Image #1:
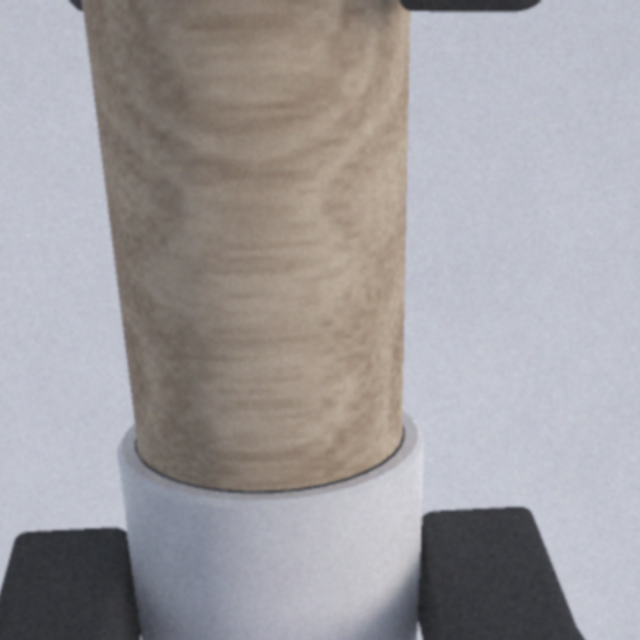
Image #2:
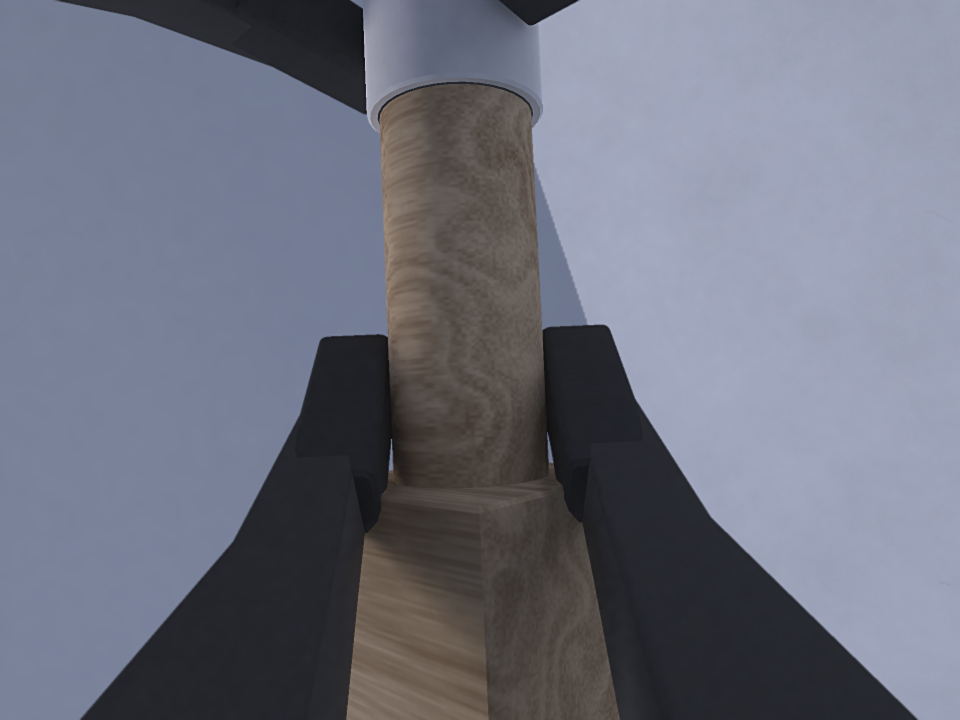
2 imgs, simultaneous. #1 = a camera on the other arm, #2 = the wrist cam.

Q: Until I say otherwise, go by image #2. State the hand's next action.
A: It's lined up and straight, so slide it straight in.
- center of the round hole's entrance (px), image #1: (269, 434)
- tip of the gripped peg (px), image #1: (269, 432)
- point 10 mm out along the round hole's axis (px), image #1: (262, 301)
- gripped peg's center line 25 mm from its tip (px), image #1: (250, 60)
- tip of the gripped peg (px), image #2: (455, 120)
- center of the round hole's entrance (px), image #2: (455, 119)
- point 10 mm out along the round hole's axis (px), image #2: (459, 194)
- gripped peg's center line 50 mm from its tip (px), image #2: (472, 503)
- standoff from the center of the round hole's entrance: 0 mm
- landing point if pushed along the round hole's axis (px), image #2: (455, 119)
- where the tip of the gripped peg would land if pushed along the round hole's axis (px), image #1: (269, 434)
